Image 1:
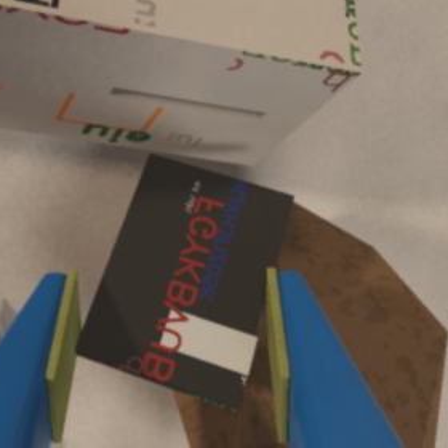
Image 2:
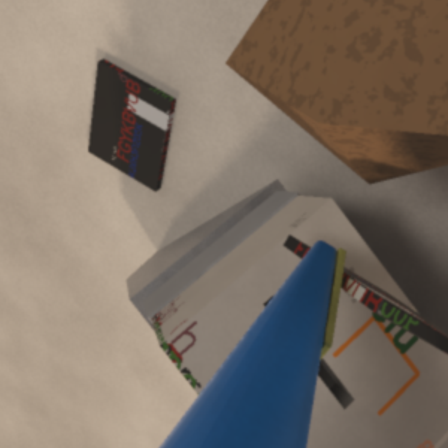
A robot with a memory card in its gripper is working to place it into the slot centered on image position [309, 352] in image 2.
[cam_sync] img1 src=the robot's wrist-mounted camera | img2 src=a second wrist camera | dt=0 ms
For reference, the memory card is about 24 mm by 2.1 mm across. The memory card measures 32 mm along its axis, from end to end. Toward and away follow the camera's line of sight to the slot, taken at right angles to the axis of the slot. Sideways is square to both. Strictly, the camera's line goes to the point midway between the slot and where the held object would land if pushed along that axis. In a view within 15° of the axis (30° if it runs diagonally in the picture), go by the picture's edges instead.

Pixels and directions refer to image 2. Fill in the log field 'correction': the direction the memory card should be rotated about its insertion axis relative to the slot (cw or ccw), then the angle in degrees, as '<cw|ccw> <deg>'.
cw 21

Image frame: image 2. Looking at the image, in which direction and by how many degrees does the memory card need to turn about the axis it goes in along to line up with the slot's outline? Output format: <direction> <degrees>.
clockwise 21

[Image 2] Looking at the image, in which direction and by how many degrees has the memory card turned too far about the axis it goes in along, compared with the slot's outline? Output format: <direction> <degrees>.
counterclockwise 21

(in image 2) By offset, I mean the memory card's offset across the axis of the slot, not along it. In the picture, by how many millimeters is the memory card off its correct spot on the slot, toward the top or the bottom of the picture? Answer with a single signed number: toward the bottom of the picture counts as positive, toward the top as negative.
-14.2 mm

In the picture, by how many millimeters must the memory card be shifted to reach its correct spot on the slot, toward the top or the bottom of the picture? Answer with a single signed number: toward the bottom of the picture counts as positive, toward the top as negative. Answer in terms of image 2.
+14.2 mm

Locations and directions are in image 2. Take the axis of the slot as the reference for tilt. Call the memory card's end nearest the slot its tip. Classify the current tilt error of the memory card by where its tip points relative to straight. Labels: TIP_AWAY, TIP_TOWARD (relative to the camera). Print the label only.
TIP_TOWARD

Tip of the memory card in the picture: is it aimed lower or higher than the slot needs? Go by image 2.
higher

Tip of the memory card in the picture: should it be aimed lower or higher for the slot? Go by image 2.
lower
